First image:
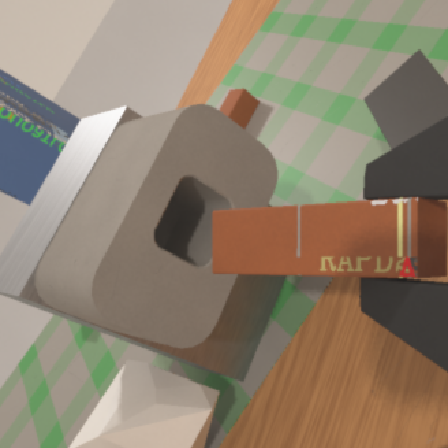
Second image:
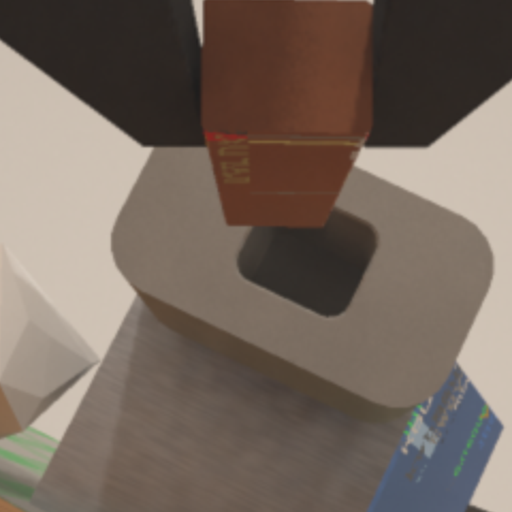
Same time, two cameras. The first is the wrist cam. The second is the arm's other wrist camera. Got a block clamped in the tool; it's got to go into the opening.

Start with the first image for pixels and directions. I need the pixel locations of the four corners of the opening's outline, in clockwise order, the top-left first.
x=185, y=171, x=236, y=204, x=206, y=271, x=150, y=241
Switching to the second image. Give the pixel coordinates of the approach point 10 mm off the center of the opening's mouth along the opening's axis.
x=308, y=236
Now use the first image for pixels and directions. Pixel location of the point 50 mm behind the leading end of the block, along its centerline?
x=402, y=239
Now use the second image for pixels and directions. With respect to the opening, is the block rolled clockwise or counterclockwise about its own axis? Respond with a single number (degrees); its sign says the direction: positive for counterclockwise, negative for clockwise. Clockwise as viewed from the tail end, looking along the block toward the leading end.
26
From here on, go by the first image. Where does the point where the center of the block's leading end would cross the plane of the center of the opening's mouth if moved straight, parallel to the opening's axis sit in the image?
x=182, y=240
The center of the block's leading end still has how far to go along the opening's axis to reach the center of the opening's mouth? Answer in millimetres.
23.5 mm
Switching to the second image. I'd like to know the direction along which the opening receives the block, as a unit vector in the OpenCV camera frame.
[-0.01, 0.14, 0.99]
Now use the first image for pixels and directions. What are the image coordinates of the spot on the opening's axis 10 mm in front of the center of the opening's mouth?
x=216, y=222
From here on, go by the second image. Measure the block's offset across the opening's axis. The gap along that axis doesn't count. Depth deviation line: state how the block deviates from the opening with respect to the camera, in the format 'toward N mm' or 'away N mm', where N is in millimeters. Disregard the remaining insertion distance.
away 3.8 mm
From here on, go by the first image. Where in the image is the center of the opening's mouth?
x=196, y=222
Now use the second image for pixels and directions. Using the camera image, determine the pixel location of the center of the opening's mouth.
x=307, y=251
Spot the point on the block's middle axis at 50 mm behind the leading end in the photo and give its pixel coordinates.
x=285, y=89
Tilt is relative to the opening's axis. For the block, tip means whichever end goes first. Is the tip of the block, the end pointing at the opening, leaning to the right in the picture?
No
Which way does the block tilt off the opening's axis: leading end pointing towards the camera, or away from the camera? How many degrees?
Away, 8 degrees
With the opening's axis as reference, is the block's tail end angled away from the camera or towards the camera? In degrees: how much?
Towards, 8 degrees
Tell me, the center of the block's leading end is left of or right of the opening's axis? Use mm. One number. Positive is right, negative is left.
-5.3
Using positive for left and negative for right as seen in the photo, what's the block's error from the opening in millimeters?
+5.3 mm
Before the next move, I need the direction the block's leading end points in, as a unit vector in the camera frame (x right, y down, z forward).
[-0.05, -0.01, 1.00]
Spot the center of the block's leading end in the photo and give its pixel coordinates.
x=275, y=187
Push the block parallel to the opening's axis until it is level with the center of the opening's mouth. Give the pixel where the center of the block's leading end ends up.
x=277, y=230
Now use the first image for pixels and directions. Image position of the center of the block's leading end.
x=231, y=242
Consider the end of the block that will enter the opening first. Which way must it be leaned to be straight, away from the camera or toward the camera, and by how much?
Away from the camera, 8°
